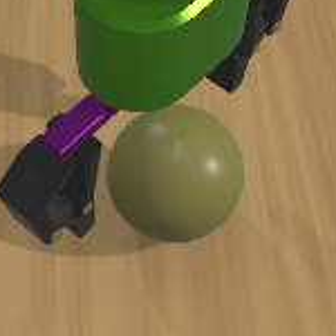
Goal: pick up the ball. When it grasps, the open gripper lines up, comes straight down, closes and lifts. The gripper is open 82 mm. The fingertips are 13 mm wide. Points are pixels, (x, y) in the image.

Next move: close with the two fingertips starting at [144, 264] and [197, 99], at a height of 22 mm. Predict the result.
It's held firmly, and lifts cleanly.
